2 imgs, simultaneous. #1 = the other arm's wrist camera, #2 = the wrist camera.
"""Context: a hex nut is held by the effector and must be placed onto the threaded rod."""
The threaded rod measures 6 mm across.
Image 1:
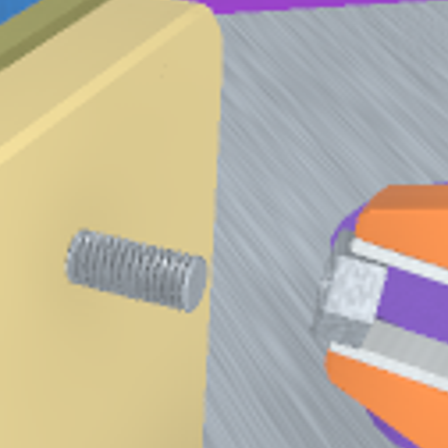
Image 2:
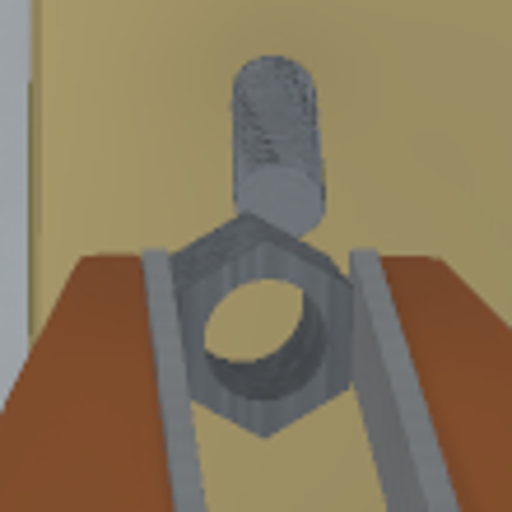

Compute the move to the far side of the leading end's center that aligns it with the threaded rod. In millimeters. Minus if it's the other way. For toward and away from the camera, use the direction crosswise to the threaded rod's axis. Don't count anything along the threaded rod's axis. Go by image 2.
2
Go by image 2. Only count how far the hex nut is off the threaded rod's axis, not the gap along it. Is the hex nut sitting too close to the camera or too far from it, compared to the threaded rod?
Too close
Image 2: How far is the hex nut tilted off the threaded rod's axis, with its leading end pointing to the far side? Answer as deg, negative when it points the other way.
16.0
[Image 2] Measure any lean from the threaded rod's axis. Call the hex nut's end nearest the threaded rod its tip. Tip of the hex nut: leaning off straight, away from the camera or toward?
Away
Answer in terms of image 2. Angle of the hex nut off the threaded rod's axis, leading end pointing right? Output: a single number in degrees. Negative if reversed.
-12.9
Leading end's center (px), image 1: (325, 282)
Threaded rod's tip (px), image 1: (196, 285)
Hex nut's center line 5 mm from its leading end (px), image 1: (373, 295)
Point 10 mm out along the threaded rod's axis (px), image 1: (289, 307)
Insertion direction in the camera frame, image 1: [-0.92, -0.25, 0.29]
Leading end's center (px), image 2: (244, 303)
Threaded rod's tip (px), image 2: (279, 204)
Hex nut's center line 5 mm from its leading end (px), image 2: (265, 340)
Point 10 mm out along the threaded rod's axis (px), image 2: (285, 307)
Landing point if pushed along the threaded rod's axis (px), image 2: (241, 171)
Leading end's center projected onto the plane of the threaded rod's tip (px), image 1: (206, 253)
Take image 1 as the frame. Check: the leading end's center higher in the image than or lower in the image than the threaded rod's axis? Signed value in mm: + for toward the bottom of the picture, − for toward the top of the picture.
-3
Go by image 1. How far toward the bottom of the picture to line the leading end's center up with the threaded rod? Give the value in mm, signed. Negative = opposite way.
3
